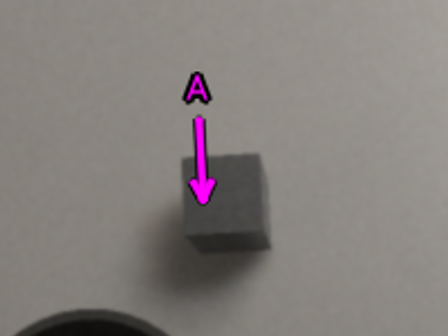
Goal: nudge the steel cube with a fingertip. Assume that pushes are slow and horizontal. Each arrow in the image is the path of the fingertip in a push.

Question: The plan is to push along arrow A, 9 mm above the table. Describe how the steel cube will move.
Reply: It slides, and turns counterclockwise by about 25° (seen from above).
